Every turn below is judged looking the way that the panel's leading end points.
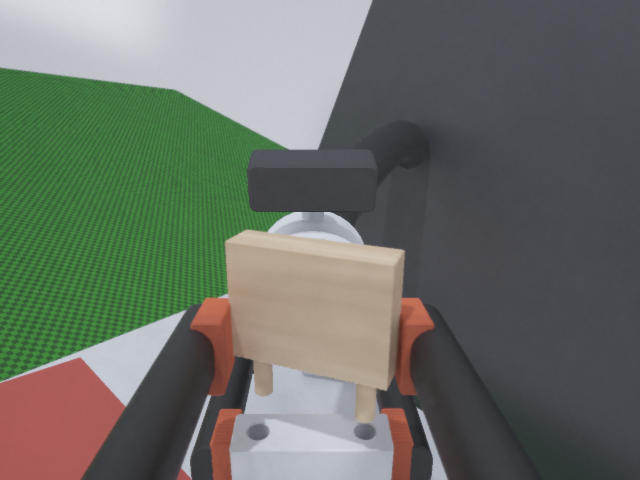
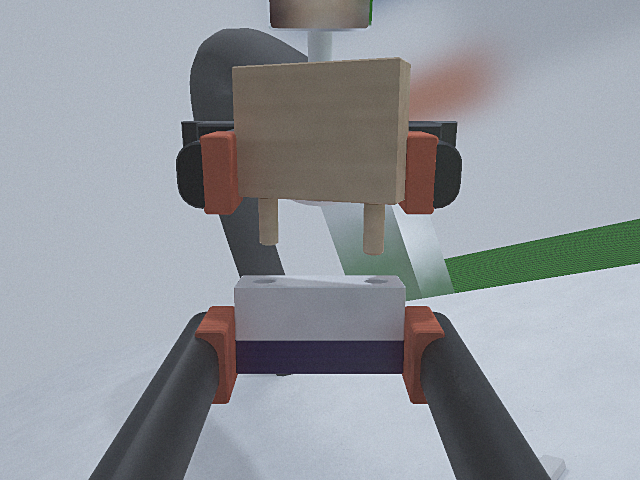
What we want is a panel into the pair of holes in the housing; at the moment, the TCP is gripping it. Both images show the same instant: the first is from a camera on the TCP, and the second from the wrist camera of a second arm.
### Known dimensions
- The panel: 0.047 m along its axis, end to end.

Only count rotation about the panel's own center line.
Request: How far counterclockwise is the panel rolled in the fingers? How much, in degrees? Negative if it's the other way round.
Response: -22
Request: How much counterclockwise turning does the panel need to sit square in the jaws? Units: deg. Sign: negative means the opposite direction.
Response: 22
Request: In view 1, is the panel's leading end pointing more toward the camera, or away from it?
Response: Away
